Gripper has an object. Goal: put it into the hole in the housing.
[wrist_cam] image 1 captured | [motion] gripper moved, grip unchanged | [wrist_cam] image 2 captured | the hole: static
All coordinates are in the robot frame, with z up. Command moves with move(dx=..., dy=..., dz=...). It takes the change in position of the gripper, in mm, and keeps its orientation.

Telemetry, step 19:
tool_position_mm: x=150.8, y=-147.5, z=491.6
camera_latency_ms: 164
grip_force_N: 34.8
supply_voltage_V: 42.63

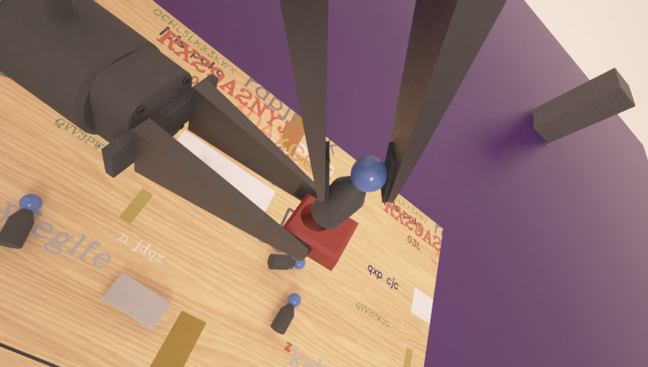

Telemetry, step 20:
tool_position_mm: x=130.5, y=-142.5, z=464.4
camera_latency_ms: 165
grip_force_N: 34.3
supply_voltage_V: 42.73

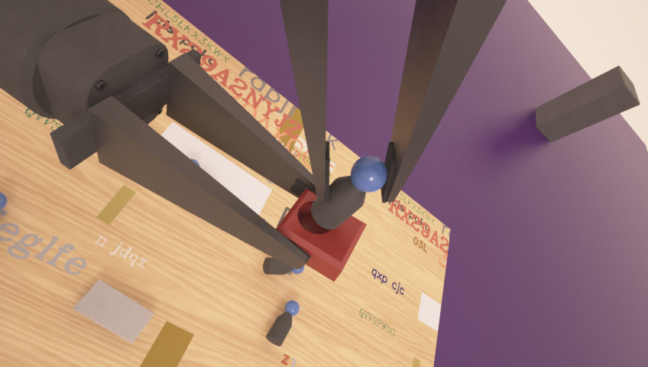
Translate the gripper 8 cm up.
move(dx=0.0, dy=0.0, dz=80.0)
